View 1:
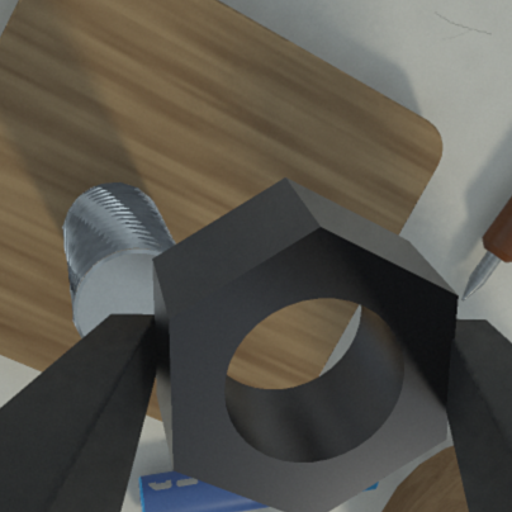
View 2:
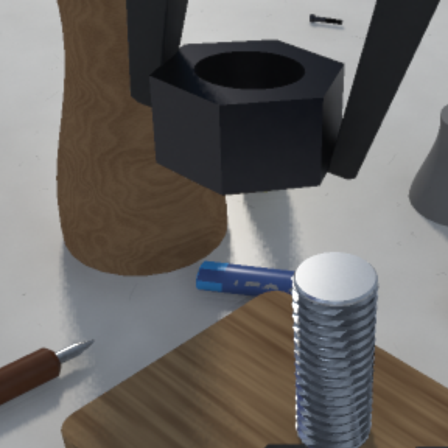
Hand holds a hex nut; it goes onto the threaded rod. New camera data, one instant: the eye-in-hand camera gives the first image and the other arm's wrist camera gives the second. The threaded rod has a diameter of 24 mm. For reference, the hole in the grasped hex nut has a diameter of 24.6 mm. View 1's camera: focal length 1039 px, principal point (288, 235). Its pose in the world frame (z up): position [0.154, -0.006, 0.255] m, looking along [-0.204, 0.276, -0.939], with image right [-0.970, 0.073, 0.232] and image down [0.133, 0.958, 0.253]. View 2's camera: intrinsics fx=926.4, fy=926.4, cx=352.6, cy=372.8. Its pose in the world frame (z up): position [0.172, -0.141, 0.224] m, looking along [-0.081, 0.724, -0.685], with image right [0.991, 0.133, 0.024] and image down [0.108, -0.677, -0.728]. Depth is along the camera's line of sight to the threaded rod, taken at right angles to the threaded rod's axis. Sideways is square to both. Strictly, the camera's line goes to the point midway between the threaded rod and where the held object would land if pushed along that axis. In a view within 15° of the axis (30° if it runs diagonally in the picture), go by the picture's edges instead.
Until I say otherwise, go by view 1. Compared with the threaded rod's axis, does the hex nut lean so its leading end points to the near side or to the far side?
Near side

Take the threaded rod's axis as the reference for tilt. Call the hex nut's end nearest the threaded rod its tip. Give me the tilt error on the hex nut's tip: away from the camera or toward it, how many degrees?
Toward the camera, 6°

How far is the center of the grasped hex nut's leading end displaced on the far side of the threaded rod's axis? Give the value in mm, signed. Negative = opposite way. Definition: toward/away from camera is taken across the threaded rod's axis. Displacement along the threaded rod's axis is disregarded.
-3.0

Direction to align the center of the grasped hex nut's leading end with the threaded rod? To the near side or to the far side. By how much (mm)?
3.0 mm to the far side

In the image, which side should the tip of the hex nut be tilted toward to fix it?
Left

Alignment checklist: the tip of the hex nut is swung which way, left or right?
right

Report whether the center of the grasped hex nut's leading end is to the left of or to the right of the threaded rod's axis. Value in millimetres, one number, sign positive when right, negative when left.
+21.1

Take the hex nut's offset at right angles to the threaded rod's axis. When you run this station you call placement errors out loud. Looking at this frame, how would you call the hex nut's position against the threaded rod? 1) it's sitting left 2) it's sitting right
2

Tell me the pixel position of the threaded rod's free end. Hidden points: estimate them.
(137, 309)

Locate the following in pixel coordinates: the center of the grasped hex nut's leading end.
(282, 317)

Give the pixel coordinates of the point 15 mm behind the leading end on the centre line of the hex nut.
(306, 363)

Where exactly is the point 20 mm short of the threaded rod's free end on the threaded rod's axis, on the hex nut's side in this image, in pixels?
(148, 347)

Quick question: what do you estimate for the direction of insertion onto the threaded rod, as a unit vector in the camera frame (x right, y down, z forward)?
[-0.23, -0.25, 0.94]

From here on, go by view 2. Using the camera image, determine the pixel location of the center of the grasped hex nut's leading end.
(251, 155)

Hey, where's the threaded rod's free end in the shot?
(335, 275)

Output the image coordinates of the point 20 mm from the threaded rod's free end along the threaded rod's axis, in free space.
(336, 213)

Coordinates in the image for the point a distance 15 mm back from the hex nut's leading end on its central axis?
(250, 93)

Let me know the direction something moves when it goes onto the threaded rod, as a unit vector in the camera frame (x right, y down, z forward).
[-0.02, 0.73, 0.69]

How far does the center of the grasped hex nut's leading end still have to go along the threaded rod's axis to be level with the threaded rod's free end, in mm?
40.1 mm

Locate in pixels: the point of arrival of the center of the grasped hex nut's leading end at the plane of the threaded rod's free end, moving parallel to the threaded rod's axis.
(259, 290)

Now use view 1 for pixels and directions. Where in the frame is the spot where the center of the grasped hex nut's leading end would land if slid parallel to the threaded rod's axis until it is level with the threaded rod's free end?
(233, 246)
